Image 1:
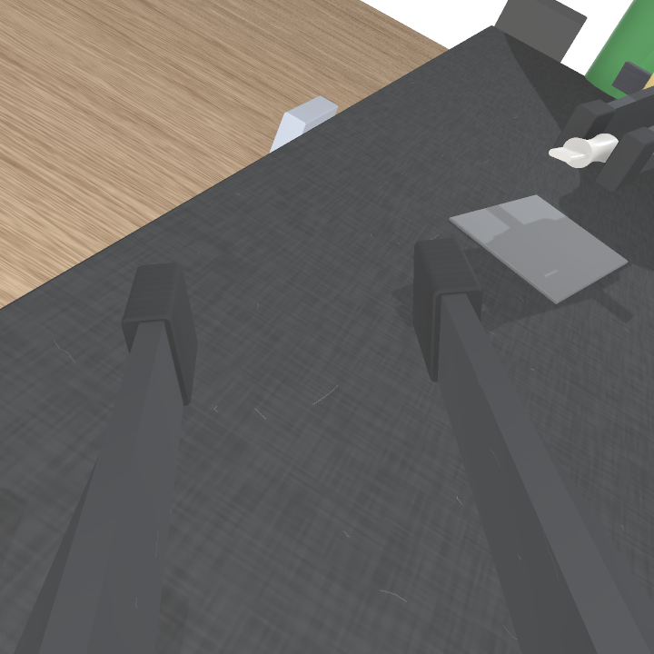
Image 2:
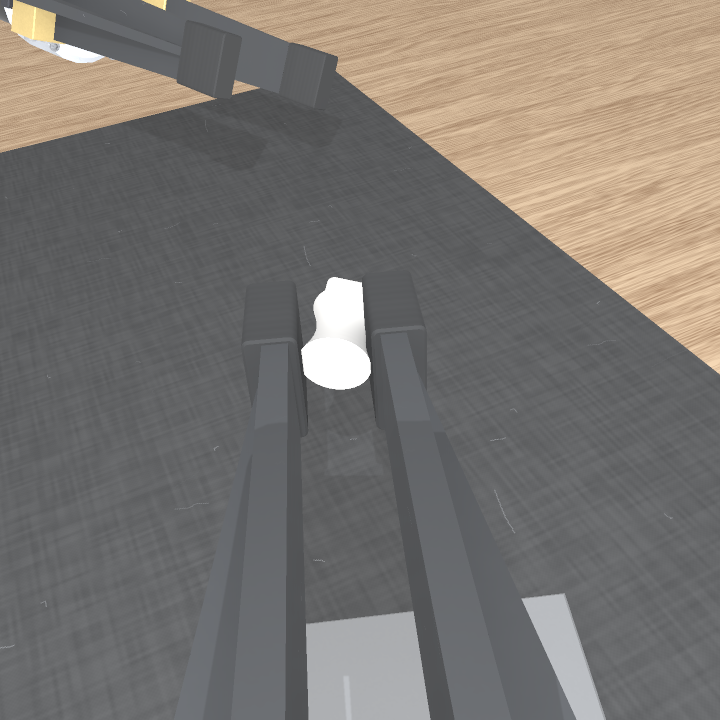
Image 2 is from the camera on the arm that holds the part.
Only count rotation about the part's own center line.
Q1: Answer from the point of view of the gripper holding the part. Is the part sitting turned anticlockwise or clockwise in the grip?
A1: Clockwise
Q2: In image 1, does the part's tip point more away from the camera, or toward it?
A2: Toward
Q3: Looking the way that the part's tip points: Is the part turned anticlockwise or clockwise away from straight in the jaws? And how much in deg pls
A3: Clockwise, 14 degrees
